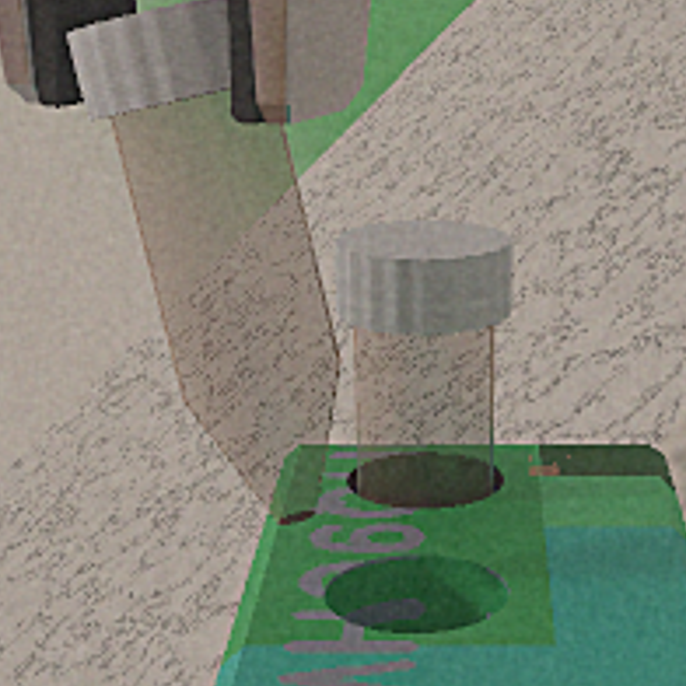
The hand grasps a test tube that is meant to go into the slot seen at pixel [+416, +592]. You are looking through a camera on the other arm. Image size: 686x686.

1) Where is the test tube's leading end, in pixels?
(296, 517)
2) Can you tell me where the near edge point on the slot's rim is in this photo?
(420, 633)
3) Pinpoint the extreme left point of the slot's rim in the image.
(323, 595)
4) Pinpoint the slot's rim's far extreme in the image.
(412, 554)
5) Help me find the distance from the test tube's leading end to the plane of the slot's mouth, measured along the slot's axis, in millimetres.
5.3
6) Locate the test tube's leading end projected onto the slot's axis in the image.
(415, 530)
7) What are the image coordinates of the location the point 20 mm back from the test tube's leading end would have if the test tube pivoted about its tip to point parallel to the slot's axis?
(289, 278)
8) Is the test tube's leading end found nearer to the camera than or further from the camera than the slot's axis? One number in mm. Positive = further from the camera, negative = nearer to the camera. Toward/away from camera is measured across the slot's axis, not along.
3.3
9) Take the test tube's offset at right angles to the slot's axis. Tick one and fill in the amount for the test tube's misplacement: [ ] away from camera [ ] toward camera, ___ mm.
Away from camera, 3.3 mm
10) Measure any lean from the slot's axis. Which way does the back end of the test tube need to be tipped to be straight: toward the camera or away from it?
The back end needs to be tipped toward the camera.
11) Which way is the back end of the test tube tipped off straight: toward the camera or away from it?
The back end is tipped away from the camera.
